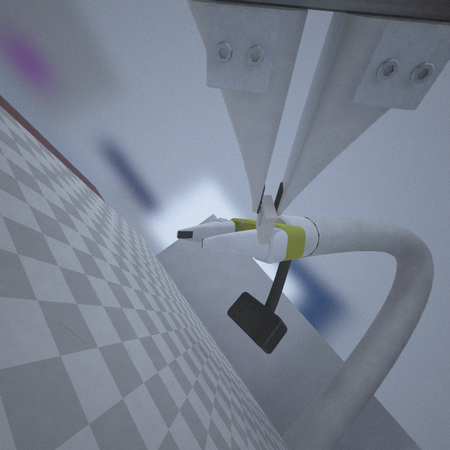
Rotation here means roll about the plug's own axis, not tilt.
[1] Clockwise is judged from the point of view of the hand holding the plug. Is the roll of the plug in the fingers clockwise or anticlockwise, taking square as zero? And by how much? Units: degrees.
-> Anticlockwise, 11 degrees

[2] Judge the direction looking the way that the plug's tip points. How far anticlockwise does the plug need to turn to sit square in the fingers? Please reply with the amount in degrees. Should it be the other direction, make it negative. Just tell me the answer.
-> -11
